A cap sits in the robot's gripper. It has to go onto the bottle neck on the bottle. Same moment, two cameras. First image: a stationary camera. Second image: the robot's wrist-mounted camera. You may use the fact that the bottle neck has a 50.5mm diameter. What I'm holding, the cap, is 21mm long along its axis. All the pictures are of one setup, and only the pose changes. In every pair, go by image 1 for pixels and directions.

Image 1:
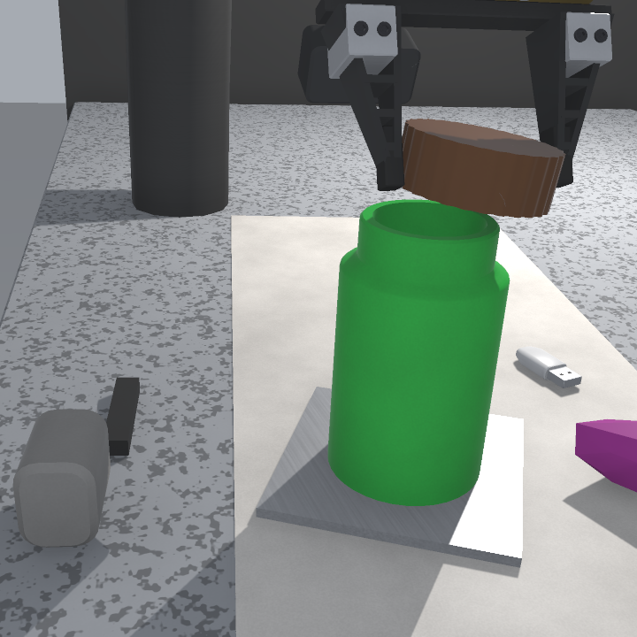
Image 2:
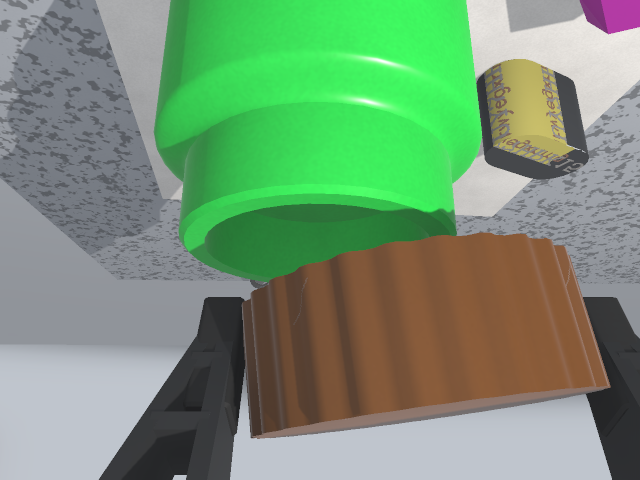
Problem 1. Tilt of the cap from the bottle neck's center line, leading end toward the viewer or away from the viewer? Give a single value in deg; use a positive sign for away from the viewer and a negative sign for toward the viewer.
-3

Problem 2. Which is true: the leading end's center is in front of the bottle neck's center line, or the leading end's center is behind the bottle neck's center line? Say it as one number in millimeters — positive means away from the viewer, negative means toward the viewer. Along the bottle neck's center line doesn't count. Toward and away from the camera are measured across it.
+6

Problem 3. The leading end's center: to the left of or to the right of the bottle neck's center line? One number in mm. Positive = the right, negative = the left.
+13
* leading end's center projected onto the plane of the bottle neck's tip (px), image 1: [467, 216]
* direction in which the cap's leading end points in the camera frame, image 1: [-0.17, 0.91, 0.37]

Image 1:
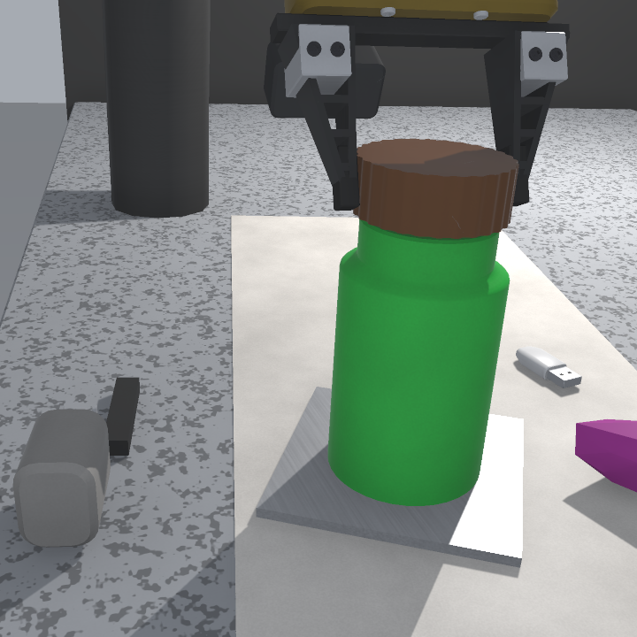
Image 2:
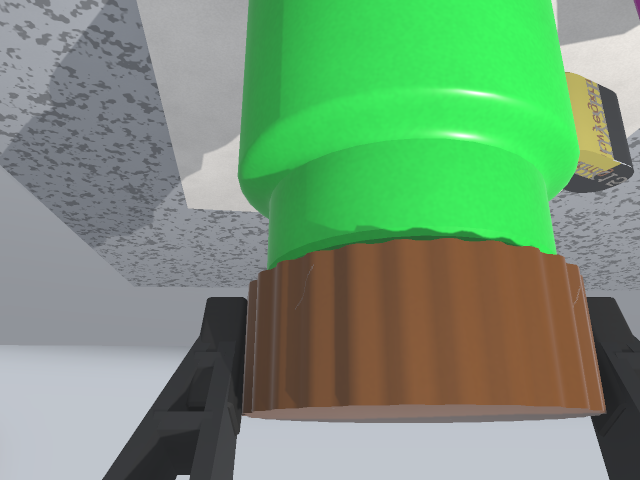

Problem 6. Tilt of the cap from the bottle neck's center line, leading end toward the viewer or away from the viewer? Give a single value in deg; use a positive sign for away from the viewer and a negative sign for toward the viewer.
0

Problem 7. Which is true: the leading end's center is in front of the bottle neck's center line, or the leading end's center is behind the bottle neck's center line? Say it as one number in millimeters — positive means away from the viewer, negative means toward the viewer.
0

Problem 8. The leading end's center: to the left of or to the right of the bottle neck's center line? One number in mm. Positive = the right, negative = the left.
0
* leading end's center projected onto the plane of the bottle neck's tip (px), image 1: [429, 218]
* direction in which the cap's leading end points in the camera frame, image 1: [-0.05, 0.91, 0.41]
